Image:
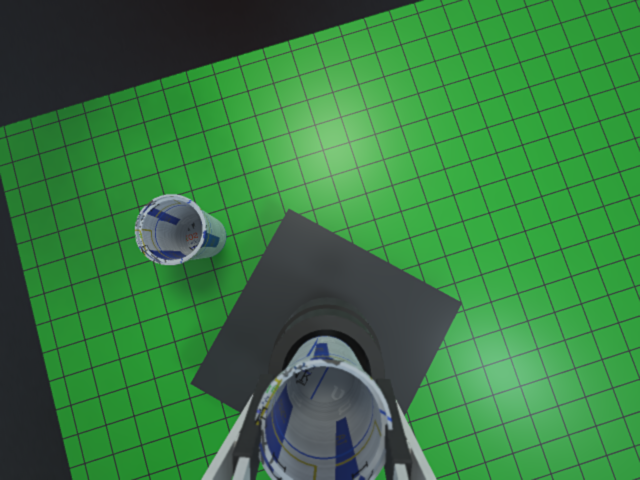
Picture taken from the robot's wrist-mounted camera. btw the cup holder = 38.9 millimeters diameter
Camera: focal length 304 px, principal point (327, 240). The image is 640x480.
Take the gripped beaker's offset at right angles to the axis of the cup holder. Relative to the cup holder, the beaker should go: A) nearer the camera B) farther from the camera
B
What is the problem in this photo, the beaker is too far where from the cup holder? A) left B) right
A
